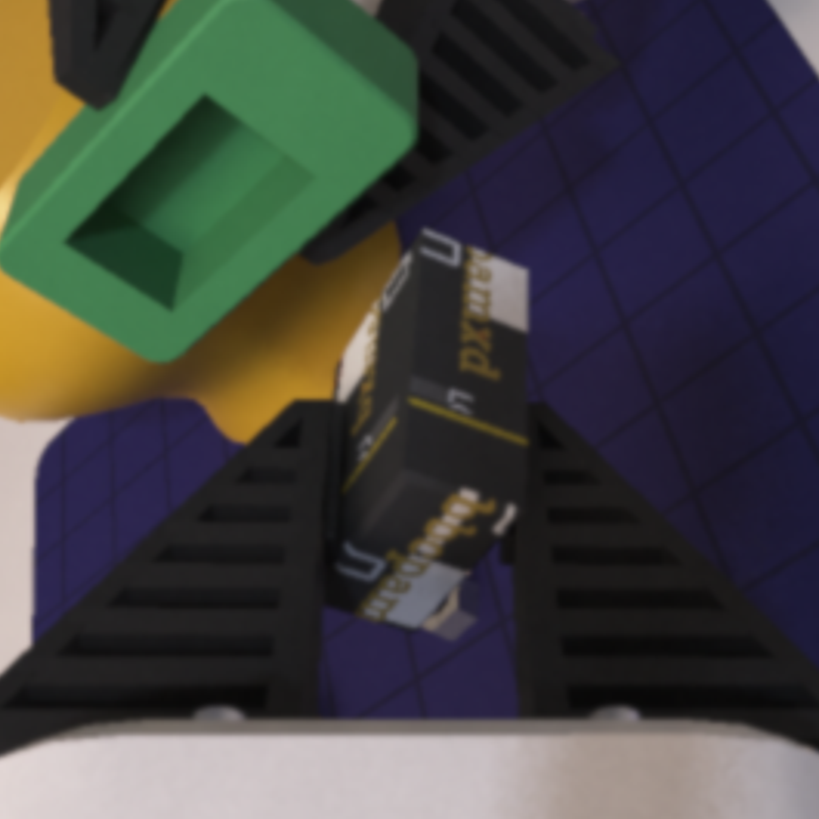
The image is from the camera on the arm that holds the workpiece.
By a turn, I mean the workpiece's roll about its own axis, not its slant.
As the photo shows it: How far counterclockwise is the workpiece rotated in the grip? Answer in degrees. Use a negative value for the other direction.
-25
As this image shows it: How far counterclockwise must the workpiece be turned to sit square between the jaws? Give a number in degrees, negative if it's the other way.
25
